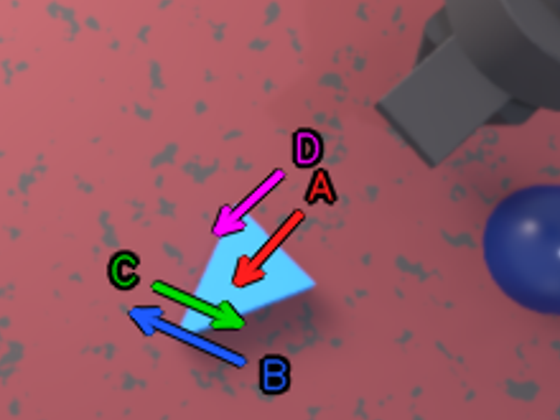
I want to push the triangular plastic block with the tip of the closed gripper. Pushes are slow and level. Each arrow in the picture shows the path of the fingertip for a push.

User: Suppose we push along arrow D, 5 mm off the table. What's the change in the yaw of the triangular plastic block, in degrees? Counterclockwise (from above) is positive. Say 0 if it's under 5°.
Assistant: 35
